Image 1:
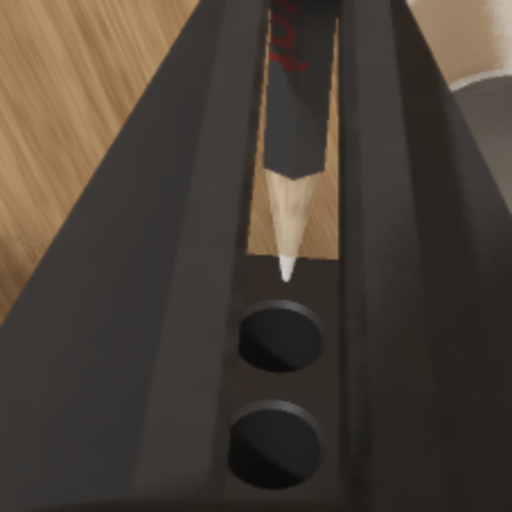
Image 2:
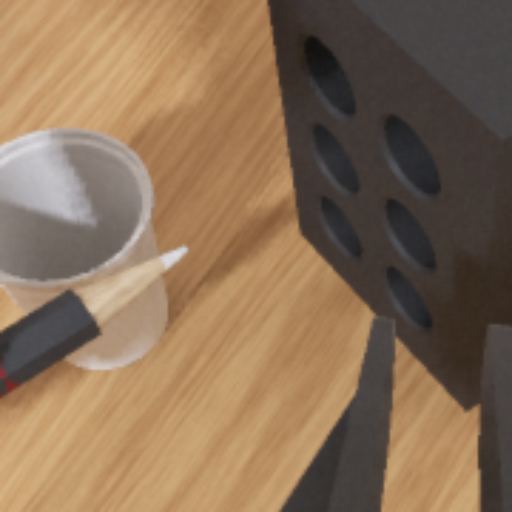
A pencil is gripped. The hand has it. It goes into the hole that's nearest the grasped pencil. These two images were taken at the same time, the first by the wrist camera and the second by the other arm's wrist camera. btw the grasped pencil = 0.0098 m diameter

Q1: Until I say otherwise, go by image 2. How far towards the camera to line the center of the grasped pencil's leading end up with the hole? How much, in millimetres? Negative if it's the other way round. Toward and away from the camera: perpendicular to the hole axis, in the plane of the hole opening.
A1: 0

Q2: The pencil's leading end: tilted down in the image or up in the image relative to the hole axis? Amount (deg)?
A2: 0°
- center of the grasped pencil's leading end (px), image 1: (286, 278)
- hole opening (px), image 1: (272, 443)
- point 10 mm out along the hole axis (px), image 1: (275, 396)
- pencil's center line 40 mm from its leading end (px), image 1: (301, 43)
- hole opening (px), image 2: (333, 161)
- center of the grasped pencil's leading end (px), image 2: (186, 248)
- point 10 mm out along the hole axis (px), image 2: (291, 186)
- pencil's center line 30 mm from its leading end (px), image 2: (44, 337)
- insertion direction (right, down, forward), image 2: [0.77, -0.55, 0.32]
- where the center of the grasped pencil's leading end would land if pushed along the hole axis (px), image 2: (331, 158)
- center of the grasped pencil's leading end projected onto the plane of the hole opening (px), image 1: (275, 445)

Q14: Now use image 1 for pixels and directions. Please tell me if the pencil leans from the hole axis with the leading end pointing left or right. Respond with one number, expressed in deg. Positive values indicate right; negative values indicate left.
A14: 0
